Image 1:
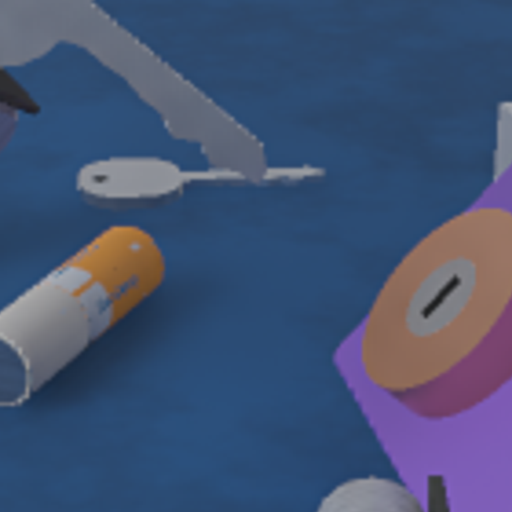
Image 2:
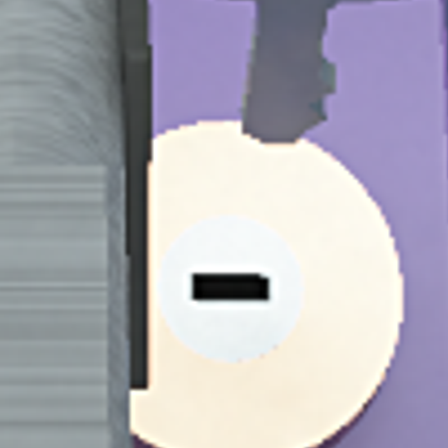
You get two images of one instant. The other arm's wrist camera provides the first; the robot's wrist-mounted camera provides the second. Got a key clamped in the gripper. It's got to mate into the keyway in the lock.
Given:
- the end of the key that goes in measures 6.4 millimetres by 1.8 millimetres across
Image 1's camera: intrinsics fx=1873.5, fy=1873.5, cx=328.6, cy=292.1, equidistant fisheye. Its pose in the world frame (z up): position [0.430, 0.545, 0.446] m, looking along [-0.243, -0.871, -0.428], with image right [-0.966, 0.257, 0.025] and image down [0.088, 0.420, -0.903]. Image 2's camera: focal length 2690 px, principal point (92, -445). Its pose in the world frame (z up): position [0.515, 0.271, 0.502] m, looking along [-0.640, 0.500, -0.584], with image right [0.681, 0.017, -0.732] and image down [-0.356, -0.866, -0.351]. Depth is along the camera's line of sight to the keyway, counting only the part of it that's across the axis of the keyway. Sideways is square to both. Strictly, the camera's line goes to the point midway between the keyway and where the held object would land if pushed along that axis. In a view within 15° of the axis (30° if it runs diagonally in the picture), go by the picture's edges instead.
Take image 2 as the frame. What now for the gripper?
Move the key 1.8 mm left and 3.3 mm towards the camera. Then guide it straight in.

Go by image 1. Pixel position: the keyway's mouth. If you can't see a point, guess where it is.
(441, 297)

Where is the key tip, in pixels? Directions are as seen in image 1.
(260, 176)

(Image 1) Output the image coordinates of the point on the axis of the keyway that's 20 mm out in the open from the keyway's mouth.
(338, 211)

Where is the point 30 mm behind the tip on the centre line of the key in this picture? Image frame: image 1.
(81, 29)

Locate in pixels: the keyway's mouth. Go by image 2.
(230, 287)

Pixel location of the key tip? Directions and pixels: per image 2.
(281, 134)

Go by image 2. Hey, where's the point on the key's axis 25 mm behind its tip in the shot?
(304, 16)

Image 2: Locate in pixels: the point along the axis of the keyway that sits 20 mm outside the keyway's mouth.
(241, 220)

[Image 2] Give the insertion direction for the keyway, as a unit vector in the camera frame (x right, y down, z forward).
[0.00, 0.50, 0.87]

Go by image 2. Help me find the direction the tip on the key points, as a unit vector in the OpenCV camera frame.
[0.00, 0.50, 0.87]

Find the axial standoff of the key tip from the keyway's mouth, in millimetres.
32.7 mm

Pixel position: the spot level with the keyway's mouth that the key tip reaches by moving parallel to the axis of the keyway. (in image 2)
(258, 254)

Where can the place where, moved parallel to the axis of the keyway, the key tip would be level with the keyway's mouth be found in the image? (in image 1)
(435, 319)

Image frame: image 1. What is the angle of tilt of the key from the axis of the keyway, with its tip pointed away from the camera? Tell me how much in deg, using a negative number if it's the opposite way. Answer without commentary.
0
